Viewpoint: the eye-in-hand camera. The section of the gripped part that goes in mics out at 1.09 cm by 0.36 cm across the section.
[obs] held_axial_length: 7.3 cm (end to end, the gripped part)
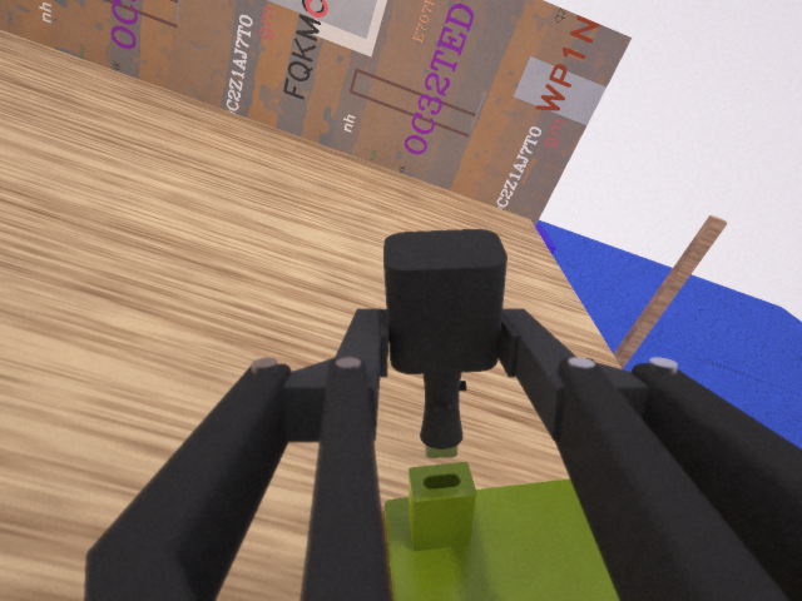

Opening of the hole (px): [441, 481]
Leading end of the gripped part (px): [441, 453]
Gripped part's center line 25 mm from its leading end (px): [441, 396]
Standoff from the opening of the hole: 10.0 mm
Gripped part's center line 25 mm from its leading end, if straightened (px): [444, 395]
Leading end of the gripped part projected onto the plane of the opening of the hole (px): [440, 473]
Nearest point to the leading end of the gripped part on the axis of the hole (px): [442, 460]

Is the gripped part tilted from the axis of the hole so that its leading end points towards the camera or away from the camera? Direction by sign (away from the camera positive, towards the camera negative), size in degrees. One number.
1

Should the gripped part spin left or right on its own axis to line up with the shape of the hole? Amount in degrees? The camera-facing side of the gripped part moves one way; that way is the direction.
6 deg right

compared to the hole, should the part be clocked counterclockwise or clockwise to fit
counterclockwise

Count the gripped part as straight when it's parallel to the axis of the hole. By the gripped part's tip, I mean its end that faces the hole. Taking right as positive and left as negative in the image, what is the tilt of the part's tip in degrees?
2°

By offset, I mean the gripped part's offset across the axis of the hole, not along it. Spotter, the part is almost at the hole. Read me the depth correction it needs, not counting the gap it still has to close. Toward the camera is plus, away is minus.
+2.8 mm

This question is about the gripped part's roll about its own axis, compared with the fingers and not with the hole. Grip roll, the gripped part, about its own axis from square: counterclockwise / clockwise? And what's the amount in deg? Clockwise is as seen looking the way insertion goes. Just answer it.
0 deg
